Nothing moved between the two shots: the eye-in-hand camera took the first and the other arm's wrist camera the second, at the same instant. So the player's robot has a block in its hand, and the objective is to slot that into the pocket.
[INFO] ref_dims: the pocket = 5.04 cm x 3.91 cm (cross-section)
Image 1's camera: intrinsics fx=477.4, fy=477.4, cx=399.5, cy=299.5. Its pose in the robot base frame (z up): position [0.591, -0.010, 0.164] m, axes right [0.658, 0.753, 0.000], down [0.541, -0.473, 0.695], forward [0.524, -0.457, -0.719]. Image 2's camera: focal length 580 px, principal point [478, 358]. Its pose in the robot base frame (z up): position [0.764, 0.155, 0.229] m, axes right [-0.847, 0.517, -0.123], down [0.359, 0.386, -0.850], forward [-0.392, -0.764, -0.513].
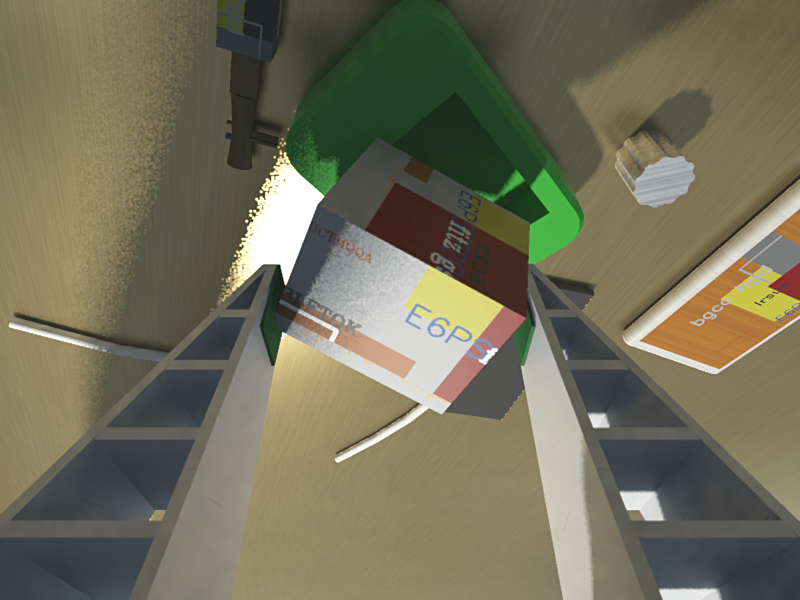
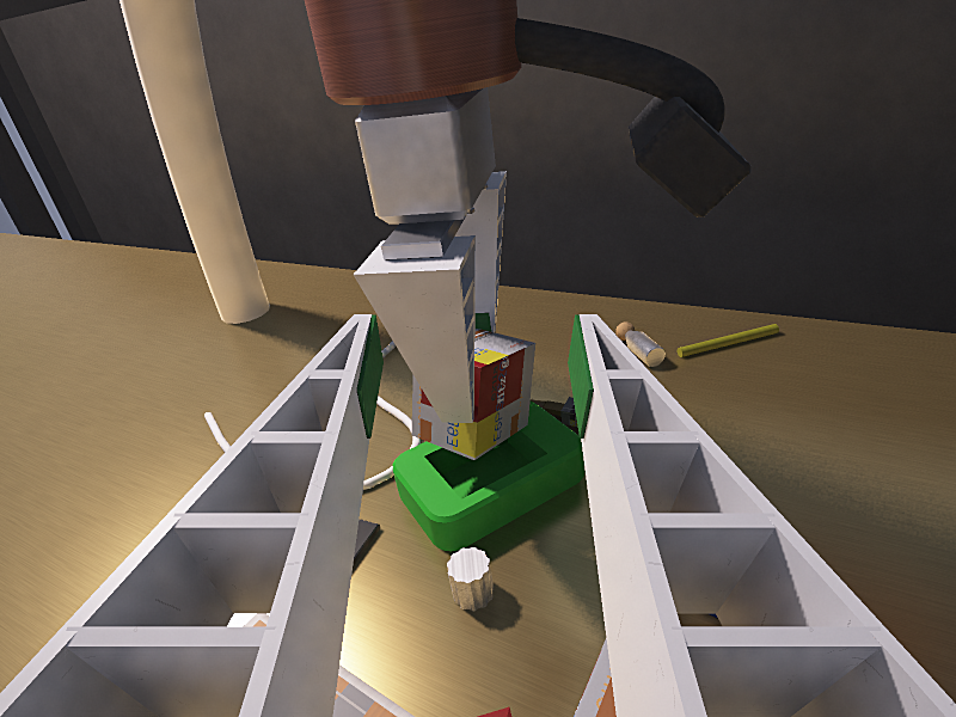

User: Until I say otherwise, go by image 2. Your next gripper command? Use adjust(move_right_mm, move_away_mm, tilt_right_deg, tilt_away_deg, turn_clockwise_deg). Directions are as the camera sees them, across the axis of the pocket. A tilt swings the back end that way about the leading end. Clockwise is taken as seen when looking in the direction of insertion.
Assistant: adjust(4.8, -10.7, -12, -11, 25)
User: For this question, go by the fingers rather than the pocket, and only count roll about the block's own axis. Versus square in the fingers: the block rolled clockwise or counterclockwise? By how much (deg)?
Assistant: 25 degrees clockwise
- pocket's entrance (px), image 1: [453, 196]
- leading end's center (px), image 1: [424, 232]
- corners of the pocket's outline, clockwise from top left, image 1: [351, 178], [455, 91], [549, 212], [451, 273]
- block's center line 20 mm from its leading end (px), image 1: [410, 265]
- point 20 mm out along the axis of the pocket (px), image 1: [459, 234]
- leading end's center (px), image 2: [471, 430]
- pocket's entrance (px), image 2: [484, 454]
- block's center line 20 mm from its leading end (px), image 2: [473, 394]
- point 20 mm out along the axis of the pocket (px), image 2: [480, 423]
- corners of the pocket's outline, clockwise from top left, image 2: [424, 456], [504, 417], [547, 453], [461, 499]
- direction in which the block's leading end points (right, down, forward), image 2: [-0.06, 0.94, 0.33]
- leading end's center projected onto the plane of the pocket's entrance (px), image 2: [473, 443]
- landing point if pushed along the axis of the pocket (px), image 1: [423, 216]
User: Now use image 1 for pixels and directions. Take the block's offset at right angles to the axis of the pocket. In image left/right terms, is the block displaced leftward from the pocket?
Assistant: Yes
